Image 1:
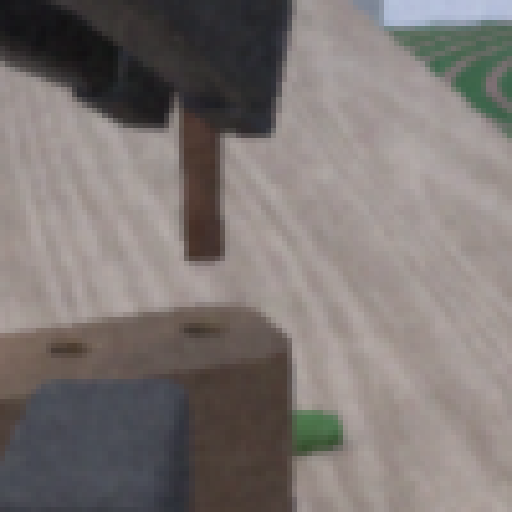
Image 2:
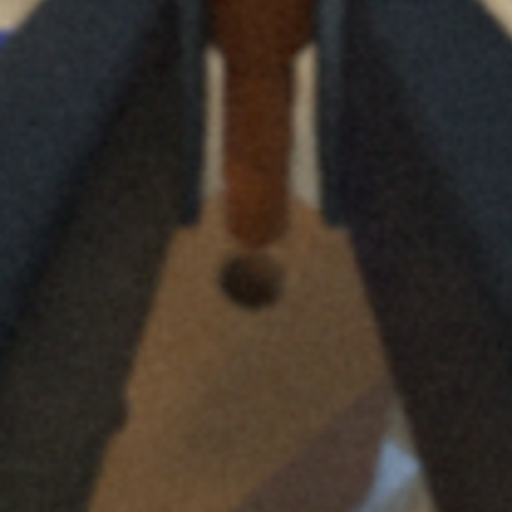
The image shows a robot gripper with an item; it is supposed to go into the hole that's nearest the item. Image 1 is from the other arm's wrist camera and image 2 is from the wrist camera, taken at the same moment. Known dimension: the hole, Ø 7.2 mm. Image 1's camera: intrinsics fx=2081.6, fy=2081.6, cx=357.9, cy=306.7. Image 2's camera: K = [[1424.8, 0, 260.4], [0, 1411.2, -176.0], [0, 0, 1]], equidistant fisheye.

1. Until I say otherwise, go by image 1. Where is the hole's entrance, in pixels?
(205, 327)
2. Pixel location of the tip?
(204, 257)
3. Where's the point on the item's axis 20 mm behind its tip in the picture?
(200, 136)
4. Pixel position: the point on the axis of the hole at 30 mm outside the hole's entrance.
(199, 147)
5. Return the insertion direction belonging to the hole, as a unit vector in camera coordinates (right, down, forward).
[0.01, 0.95, 0.32]
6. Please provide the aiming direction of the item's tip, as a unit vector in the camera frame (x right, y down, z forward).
[0.01, 0.95, 0.32]
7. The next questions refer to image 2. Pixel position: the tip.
(256, 220)
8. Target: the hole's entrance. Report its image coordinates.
(254, 276)
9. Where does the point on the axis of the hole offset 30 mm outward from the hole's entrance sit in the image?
(256, 121)
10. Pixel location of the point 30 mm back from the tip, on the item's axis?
(259, 41)
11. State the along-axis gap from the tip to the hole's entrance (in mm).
11.9 mm
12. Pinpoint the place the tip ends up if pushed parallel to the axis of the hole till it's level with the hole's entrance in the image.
(255, 275)
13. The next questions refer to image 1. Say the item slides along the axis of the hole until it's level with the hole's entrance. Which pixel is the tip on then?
(206, 326)
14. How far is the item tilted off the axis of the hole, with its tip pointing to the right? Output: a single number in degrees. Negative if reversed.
0
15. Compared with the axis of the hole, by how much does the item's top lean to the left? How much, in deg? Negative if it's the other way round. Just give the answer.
0
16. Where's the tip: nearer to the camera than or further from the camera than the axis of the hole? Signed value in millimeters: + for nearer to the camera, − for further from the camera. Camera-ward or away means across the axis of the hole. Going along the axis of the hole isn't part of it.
0.0
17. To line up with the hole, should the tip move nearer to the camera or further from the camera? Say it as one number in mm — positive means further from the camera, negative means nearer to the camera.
0.0
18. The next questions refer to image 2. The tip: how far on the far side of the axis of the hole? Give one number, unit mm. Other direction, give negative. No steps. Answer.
+0.2
